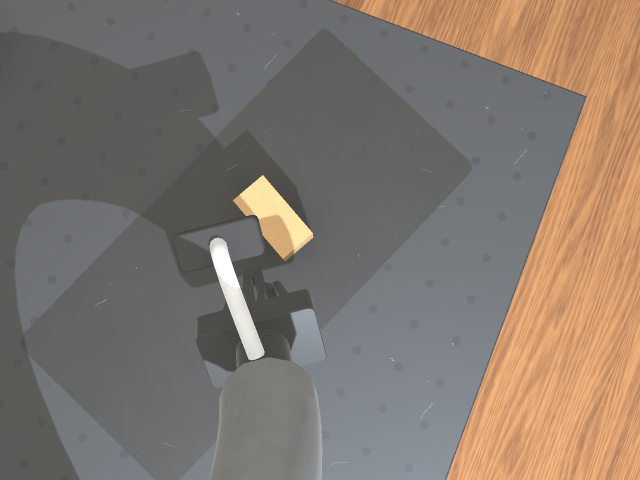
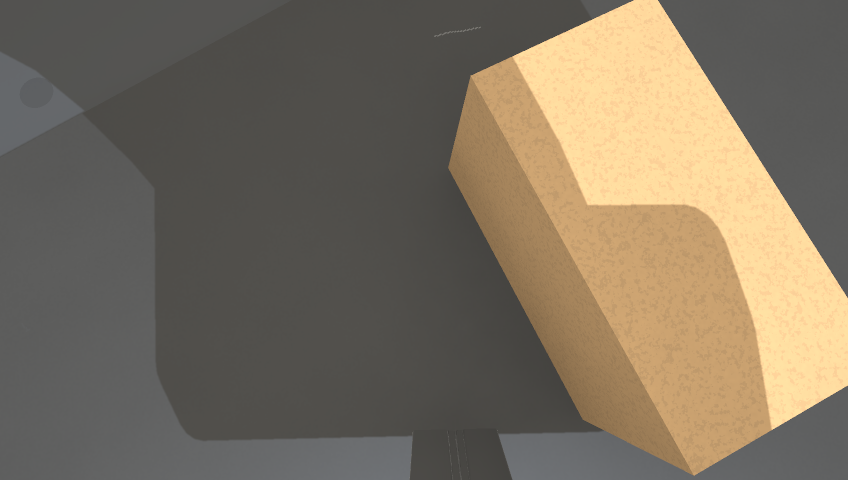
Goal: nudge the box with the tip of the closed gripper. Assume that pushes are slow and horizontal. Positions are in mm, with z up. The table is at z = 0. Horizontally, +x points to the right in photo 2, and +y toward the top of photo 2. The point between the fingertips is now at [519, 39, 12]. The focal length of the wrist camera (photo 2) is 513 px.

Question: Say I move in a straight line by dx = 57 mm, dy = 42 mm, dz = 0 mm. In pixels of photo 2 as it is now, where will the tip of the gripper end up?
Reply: [690, 263]

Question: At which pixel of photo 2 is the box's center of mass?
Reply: [611, 240]

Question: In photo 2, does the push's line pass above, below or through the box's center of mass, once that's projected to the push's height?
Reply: Below it

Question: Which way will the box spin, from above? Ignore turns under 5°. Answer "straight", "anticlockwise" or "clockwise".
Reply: anticlockwise

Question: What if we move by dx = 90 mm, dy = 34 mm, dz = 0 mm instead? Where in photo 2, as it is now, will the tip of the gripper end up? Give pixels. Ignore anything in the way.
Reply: [830, 295]

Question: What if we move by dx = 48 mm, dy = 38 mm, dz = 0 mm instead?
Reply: [655, 279]

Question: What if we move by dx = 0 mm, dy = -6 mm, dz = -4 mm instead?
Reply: [453, 472]
